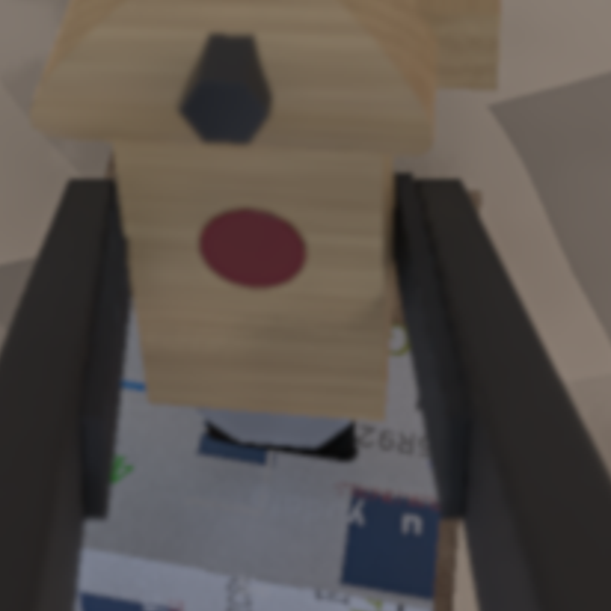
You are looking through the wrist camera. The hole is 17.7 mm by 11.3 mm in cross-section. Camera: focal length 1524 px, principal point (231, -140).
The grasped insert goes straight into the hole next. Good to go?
Not yet. Tilt the grasped insert's tail end 4° right and 3° toward the camera, pivoting on its leading end. Turn it 3° clockwise, as seen from its tail end. Shift the grasped insert 1 mm right and 5 mm away from the camera. Then slide it straight in.
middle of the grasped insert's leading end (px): (280, 422)
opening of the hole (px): (287, 410)
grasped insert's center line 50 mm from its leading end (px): (257, 77)
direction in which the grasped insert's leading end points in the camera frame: [0.06, 0.85, 0.53]
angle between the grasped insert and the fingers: 75°
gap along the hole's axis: 5 mm
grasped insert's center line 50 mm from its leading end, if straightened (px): (290, 96)
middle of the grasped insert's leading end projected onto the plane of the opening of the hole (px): (279, 450)
